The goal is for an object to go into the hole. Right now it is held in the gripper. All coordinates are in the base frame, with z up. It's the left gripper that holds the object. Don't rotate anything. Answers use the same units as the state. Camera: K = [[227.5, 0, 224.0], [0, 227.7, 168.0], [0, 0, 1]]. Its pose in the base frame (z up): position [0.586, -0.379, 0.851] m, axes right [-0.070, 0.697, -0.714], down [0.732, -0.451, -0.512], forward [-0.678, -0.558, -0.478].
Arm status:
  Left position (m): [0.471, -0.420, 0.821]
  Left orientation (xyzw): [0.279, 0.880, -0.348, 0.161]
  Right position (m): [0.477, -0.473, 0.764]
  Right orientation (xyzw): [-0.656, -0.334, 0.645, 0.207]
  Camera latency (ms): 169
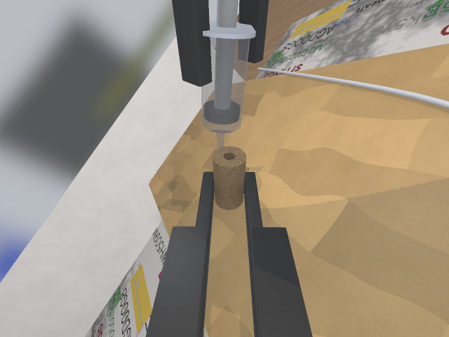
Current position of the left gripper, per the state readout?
[0.471, -0.420, 0.821]
